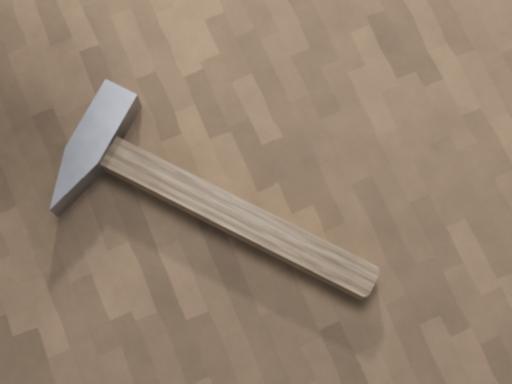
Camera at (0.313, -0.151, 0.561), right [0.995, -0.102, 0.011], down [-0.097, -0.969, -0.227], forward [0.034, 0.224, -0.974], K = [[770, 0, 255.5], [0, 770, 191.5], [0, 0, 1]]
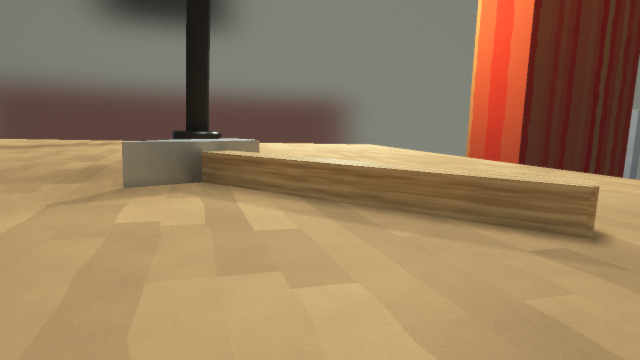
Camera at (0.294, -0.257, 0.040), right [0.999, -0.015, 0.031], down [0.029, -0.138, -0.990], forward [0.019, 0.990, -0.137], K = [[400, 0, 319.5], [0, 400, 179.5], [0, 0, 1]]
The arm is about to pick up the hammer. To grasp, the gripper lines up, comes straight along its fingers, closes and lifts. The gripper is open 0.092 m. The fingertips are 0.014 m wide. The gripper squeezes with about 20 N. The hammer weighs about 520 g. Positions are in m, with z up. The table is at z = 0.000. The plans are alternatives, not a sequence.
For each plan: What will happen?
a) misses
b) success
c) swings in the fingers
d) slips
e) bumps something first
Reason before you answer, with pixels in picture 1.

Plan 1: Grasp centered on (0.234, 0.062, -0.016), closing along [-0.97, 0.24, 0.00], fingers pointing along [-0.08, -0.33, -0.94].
Open fingertips: (63, 98) and (178, 114)
Their height above the table: -0.016 m
Way in: a finger hits the table at (61, 75).
Answer: e

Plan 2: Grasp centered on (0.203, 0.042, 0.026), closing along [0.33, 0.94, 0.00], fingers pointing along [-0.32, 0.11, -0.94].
Open fingertips: (52, 176) and (88, 59)
Their height above the table: 0.026 m
Way in: a finger hits the hammer at (61, 181).
Answer: e

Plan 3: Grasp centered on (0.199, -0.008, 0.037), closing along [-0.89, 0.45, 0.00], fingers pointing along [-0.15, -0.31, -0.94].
Open fingertips: (5, 157) and (125, 203)
Their height above the table: 0.037 m
Way in: clear.
Between the pads: nothing. They close 0.008 m short of it.
Answer: a
